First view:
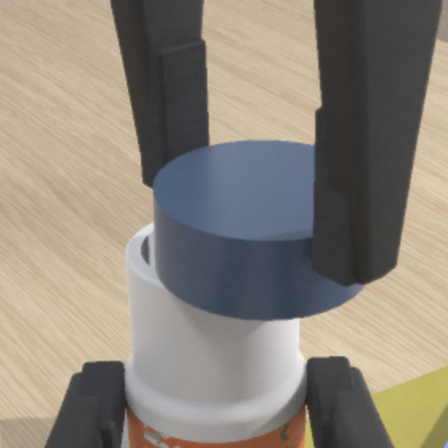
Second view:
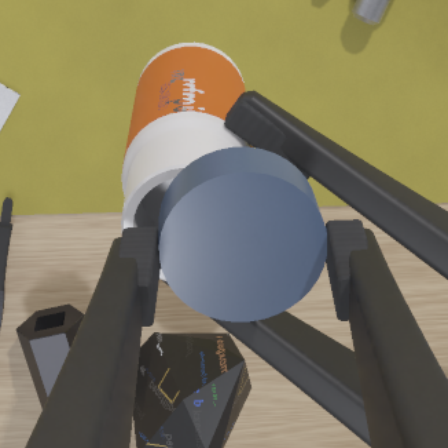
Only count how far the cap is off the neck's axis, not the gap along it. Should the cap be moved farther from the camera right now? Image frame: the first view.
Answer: Yes

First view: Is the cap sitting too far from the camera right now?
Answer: No

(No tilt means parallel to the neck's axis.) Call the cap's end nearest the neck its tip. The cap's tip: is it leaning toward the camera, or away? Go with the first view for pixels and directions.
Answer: away

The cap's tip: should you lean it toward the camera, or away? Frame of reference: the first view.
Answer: toward

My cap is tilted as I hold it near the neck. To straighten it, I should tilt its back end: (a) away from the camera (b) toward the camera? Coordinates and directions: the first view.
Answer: a

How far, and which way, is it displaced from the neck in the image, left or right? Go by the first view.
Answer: 7 mm right
